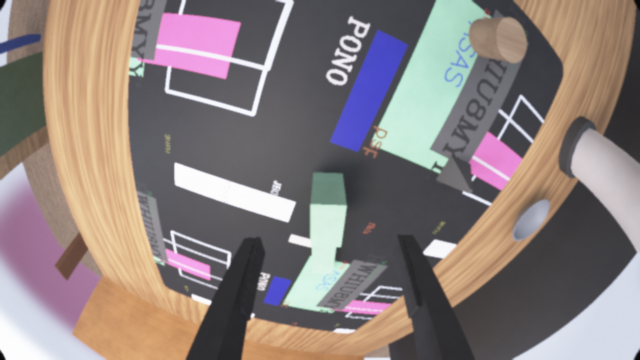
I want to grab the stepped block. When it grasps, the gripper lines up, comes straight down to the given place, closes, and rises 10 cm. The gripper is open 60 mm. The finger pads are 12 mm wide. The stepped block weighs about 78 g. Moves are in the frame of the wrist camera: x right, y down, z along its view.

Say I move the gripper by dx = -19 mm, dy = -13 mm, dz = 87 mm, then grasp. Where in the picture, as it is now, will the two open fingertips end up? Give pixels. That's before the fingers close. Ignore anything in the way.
(266, 200) and (338, 199)

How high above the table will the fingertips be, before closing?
27 mm

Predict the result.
A finger hits the stepped block on the way in.
